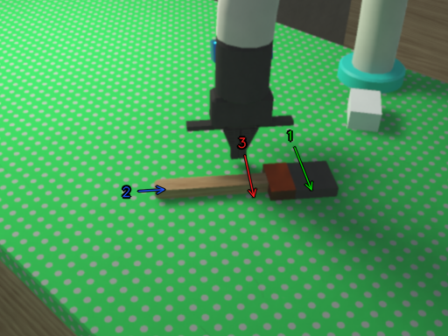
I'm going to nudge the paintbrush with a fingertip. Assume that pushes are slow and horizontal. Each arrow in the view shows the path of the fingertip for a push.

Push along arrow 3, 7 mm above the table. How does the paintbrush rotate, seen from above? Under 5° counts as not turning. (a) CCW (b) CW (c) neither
a
